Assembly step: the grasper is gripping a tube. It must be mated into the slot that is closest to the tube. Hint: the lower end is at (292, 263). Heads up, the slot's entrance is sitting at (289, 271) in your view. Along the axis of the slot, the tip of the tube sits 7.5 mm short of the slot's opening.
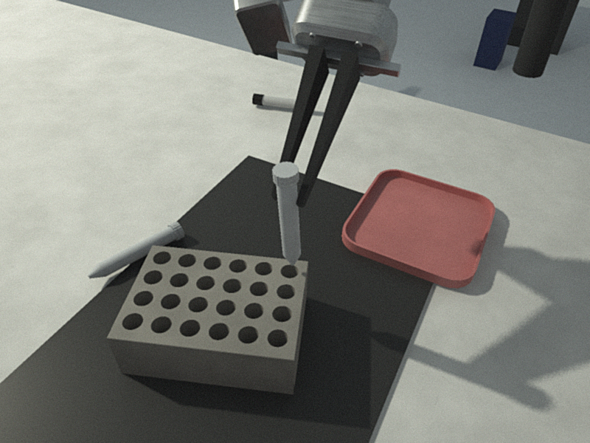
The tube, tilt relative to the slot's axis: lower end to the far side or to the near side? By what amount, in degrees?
far side, 1°

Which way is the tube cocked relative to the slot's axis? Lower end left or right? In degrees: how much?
right, 4°

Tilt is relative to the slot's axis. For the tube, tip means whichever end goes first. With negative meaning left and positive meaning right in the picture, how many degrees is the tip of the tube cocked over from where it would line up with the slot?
4°

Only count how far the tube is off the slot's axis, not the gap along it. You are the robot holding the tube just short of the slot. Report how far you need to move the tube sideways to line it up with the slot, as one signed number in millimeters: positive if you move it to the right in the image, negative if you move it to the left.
-2 mm

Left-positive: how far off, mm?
-2 mm

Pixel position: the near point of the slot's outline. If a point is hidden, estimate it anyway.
(289, 278)

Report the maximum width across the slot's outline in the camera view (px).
18 px

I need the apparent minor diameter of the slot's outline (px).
14 px

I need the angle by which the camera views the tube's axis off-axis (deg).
42°

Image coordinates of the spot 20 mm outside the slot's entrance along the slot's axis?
(289, 253)

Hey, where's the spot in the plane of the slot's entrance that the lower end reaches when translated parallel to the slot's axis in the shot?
(292, 270)

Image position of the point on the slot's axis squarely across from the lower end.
(289, 264)

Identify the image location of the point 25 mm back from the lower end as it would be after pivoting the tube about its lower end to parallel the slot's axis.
(293, 241)
